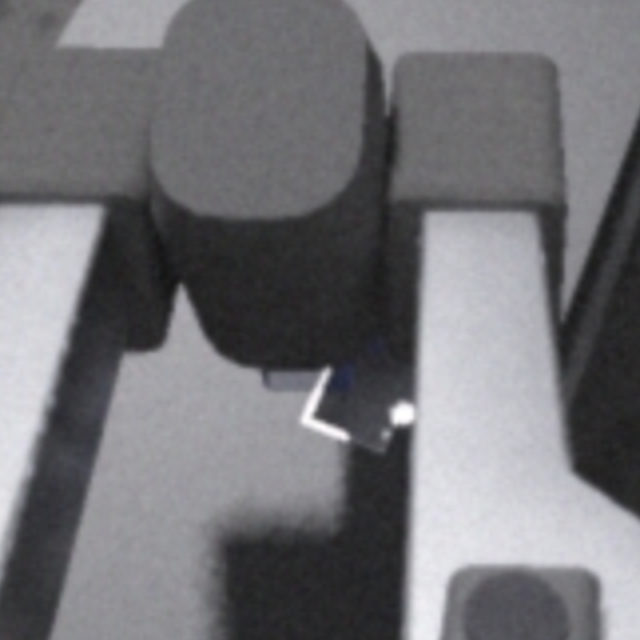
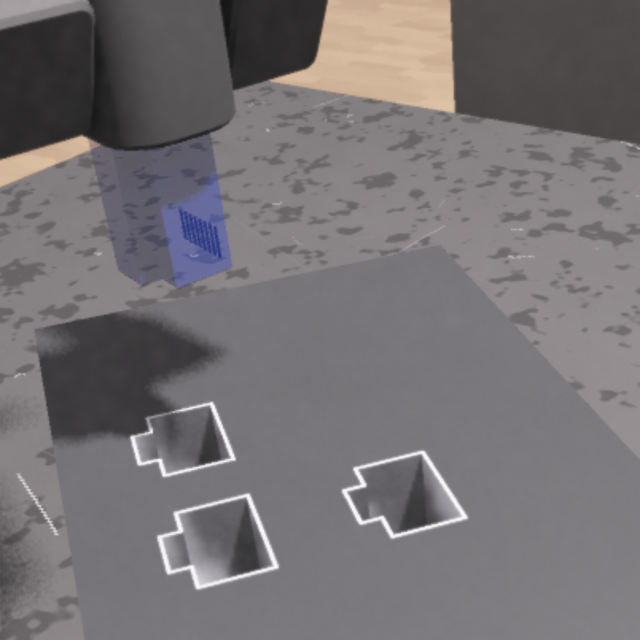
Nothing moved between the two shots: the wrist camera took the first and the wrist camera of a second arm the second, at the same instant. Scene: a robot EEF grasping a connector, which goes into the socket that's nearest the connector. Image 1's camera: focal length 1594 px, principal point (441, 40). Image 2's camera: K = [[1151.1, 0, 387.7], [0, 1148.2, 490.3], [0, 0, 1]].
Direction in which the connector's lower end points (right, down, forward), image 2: [0.07, 0.81, 0.59]
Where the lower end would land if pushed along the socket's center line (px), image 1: (330, 392)
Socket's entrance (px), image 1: (370, 372)
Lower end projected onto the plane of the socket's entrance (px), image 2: (207, 419)
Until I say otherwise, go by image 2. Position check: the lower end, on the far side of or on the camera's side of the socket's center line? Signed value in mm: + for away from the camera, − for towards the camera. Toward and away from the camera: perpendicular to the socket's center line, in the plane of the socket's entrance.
+3.3
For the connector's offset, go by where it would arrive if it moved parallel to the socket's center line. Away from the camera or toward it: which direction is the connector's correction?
Toward the camera.
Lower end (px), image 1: (313, 322)
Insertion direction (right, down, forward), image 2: [0.07, 0.81, 0.59]
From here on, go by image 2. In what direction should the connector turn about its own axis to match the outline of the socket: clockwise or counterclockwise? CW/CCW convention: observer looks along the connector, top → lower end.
Clockwise
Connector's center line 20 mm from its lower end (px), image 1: (291, 227)
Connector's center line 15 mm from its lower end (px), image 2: (148, 120)
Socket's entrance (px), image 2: (189, 438)
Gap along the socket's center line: 19.4 mm
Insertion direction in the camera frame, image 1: [0.01, 0.48, 0.88]
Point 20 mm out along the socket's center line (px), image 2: (154, 274)
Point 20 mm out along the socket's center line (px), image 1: (359, 297)
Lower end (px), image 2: (176, 263)
